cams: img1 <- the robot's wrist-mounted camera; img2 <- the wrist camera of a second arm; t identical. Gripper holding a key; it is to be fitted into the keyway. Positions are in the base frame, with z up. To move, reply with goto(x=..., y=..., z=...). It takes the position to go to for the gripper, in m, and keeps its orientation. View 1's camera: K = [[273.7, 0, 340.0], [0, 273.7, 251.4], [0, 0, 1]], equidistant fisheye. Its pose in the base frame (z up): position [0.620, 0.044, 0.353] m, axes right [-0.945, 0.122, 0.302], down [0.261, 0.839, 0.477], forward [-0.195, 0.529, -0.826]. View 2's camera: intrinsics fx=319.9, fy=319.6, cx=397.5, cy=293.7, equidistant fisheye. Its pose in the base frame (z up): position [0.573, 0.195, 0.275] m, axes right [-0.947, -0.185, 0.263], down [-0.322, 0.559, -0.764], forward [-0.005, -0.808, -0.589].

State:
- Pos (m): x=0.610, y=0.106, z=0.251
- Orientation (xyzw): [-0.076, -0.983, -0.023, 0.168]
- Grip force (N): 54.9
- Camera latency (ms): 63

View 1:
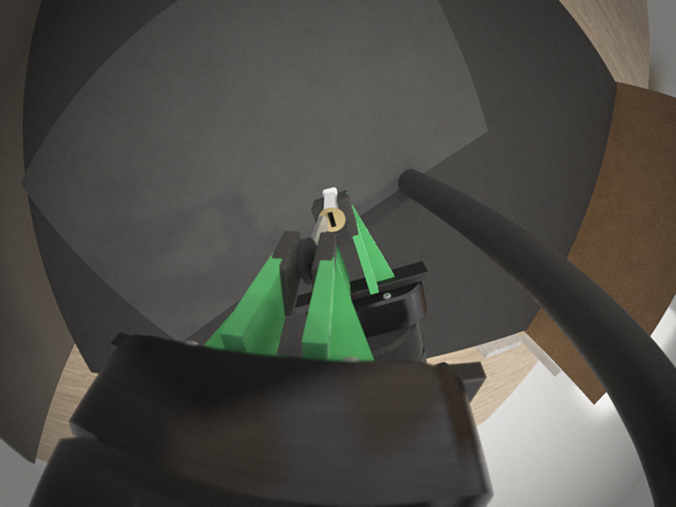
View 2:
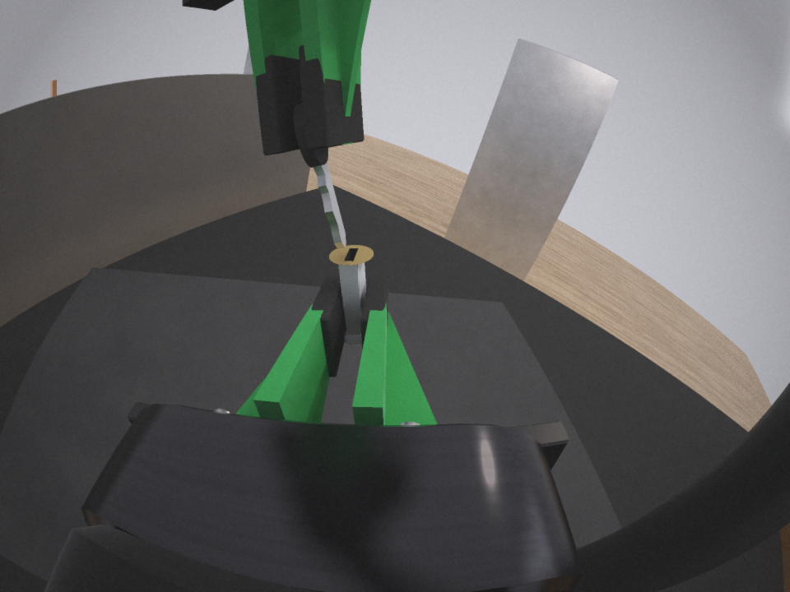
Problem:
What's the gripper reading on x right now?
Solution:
0.610
